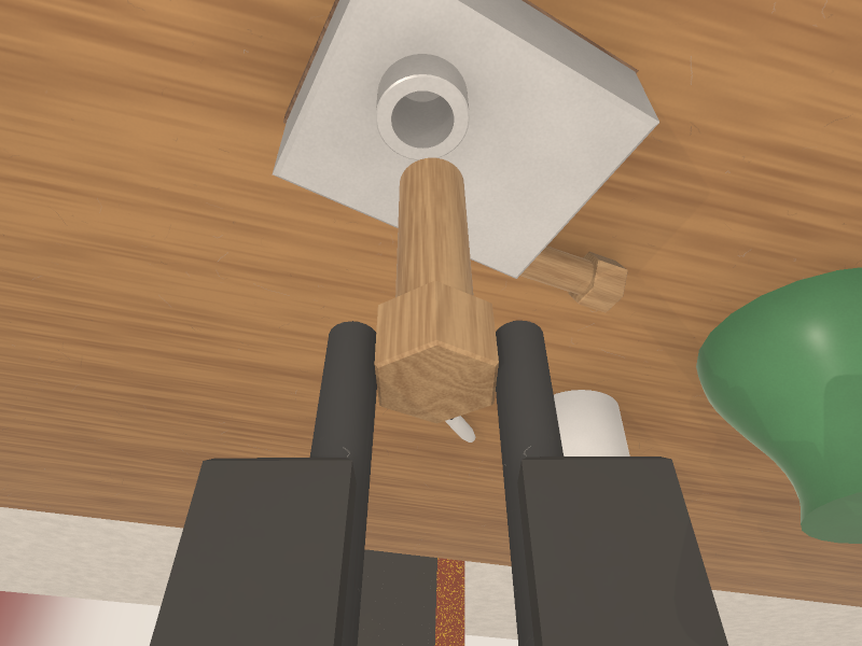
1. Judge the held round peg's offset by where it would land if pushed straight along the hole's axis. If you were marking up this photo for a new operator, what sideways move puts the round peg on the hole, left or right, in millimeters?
Left, 2 mm
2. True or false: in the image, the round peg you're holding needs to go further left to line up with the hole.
True
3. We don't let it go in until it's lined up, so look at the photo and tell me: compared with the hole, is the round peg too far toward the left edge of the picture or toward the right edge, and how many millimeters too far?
Toward the right edge, 2 mm
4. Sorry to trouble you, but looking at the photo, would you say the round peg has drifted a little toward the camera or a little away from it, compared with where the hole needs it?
away
